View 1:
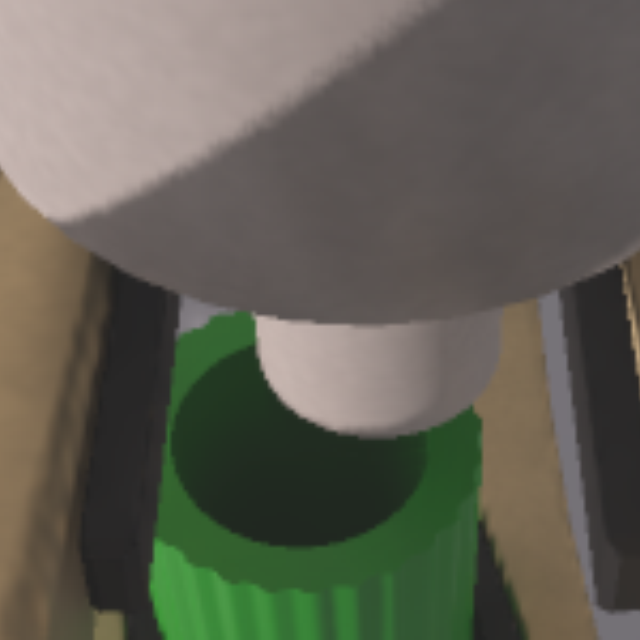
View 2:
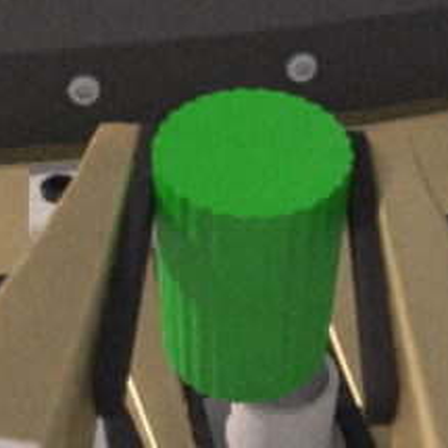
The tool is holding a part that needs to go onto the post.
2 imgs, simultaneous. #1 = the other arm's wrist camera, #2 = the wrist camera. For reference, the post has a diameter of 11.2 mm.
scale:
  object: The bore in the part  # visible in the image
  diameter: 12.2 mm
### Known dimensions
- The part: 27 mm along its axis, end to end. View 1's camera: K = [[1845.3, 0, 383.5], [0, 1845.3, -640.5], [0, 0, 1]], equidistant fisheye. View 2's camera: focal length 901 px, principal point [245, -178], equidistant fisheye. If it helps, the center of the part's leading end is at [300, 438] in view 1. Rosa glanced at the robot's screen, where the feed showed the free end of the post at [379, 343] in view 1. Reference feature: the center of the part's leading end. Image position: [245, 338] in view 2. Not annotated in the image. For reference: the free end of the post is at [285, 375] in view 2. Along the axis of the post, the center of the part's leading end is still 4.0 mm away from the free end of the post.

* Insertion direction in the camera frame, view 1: [-0.02, -0.92, -0.39]
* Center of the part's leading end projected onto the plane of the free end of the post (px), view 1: [296, 392]
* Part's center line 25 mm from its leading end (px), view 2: [251, 168]
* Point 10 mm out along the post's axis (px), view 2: [290, 316]
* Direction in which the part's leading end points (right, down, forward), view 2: [-0.02, 0.94, 0.35]
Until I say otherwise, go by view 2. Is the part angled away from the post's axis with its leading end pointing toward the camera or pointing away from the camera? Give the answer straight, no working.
Away
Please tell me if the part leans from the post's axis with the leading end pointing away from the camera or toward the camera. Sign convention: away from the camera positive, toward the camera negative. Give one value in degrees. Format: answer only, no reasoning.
+2.9
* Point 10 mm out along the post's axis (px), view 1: [383, 455]
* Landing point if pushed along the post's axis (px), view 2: [244, 361]
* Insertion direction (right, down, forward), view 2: [-0.02, 0.95, 0.30]
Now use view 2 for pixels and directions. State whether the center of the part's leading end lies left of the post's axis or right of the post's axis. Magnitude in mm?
Left, 4.4 mm
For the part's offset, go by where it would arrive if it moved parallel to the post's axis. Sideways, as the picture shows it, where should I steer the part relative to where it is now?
Further right
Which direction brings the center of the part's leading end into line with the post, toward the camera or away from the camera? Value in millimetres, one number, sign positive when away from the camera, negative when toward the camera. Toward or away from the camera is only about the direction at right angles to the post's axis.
-1.7
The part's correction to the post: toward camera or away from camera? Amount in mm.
Toward camera, 1.7 mm.
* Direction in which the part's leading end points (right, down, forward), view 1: [-0.01, -0.90, -0.44]
